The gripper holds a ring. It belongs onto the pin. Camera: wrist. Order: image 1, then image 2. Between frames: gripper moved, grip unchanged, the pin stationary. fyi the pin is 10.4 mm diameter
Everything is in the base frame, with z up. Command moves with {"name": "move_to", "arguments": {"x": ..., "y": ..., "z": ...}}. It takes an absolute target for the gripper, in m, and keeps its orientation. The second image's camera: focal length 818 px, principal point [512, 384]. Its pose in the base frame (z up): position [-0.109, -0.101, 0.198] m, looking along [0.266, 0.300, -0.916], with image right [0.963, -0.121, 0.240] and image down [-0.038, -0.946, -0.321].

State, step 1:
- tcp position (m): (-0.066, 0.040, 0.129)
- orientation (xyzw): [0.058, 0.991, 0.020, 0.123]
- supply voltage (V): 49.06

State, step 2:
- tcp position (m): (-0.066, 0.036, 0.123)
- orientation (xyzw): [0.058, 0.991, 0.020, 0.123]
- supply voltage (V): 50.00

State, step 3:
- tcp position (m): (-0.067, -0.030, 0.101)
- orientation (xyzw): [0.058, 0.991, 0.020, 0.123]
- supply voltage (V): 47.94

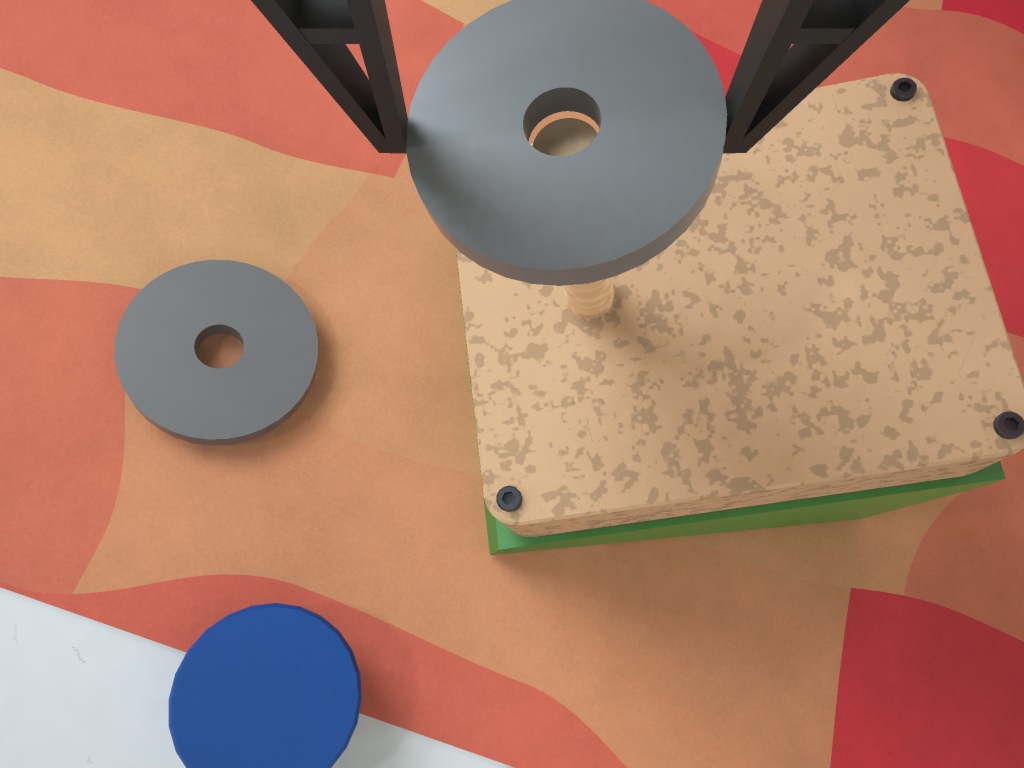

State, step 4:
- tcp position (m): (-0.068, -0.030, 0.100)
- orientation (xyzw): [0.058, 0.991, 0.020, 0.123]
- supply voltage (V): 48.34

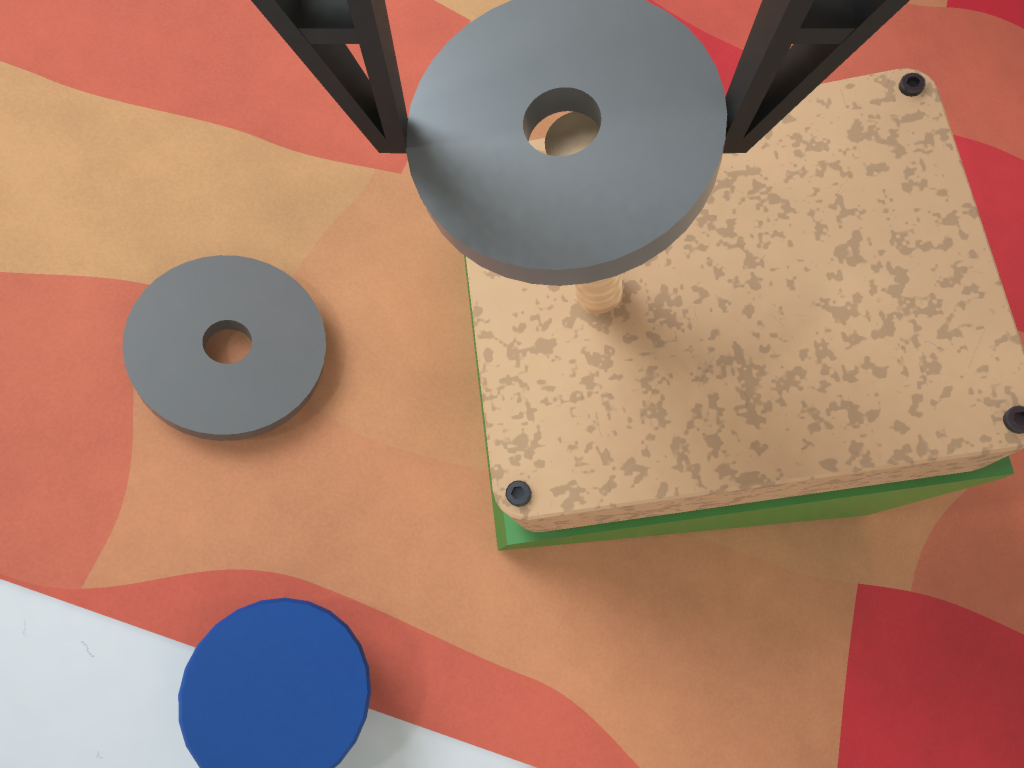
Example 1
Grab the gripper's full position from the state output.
(-0.068, -0.030, 0.100)
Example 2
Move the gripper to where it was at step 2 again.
{"name": "move_to", "arguments": {"x": -0.066, "y": 0.036, "z": 0.123}}
